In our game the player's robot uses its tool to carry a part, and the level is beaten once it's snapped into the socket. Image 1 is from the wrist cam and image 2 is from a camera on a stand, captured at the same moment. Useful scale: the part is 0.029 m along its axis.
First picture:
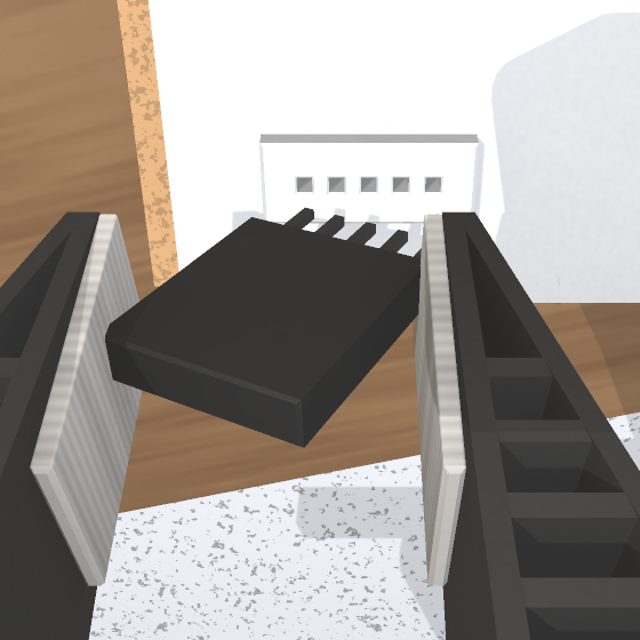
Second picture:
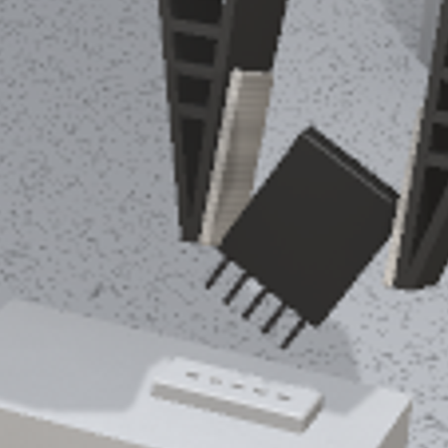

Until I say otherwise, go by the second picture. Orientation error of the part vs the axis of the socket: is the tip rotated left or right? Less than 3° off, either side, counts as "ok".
left
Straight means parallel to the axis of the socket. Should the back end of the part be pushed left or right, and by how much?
Left, 28°
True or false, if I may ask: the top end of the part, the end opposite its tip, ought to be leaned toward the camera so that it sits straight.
False
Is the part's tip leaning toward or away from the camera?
It's leaning away from the camera.
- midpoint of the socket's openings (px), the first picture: [368, 185]
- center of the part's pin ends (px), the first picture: [371, 227]
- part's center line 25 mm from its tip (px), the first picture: [225, 362]
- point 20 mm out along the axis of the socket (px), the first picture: [371, 270]
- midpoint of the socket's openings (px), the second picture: [238, 385]
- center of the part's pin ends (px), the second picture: [244, 317]
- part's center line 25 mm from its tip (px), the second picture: [342, 189]
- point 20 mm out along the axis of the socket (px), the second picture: [251, 260]
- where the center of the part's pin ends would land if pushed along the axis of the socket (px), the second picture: [237, 385]
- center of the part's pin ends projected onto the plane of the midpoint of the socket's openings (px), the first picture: [369, 185]
